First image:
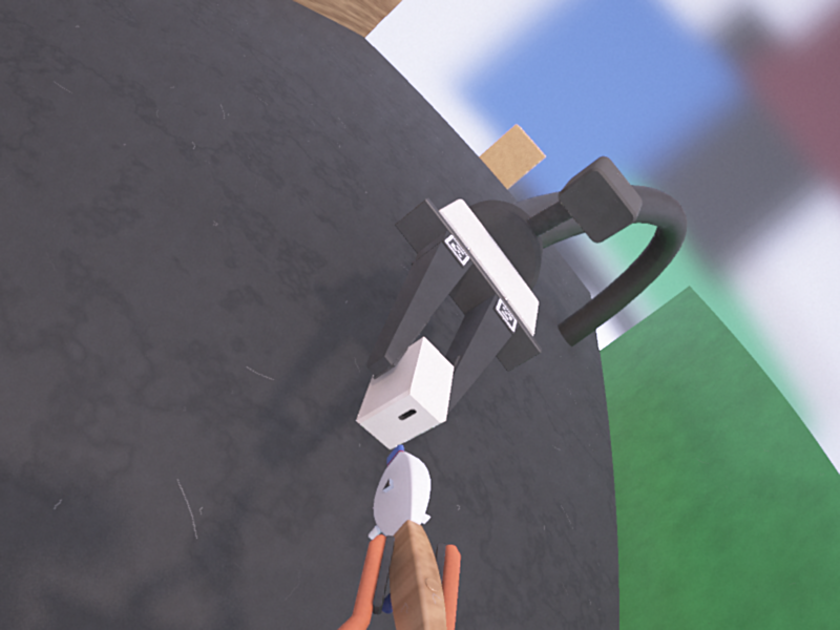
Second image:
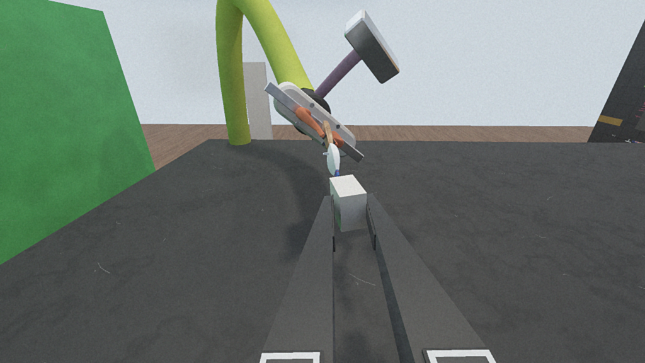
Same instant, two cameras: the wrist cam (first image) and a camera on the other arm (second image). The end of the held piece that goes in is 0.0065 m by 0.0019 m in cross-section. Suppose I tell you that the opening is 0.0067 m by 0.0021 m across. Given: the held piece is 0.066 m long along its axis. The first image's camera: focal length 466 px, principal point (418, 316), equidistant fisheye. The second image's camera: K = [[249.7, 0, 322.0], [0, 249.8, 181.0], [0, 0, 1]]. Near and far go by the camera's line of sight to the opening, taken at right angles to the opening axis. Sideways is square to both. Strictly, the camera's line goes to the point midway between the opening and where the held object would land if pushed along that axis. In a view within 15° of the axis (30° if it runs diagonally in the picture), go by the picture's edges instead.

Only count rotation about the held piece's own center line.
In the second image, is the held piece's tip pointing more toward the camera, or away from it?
Toward

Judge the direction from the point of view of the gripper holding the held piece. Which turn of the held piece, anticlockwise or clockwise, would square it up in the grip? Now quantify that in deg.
29° anticlockwise

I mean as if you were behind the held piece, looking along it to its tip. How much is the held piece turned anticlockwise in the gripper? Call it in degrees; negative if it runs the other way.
-29

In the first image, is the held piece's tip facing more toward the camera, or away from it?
Away
